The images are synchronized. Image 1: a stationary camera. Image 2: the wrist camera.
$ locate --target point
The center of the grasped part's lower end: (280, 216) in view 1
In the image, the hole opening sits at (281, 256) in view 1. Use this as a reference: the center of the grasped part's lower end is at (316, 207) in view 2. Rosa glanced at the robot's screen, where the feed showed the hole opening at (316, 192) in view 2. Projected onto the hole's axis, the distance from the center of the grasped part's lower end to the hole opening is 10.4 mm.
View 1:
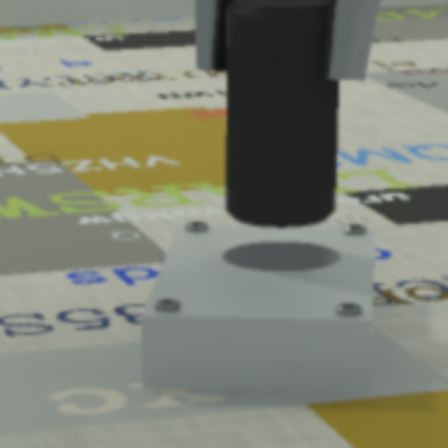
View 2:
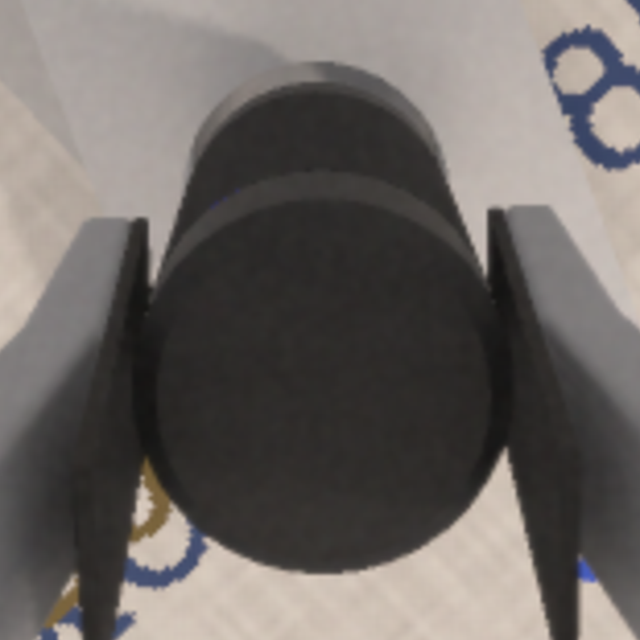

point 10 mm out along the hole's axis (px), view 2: (316, 215)

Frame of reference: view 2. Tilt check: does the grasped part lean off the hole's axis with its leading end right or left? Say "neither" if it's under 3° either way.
neither
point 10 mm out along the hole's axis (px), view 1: (282, 217)
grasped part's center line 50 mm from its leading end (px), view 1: (283, 14)
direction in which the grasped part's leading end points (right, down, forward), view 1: [0.01, 0.92, 0.40]

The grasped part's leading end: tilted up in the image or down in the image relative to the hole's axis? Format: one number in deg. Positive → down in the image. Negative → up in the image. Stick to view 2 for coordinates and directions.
0.1
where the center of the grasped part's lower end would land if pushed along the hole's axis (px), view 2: (316, 183)

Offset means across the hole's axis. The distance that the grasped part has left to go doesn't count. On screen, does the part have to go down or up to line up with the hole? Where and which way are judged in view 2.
Down
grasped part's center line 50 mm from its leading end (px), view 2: (322, 380)
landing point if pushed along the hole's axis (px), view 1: (279, 257)

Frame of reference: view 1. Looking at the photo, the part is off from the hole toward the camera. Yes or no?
Yes

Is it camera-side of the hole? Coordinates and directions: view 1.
Yes.
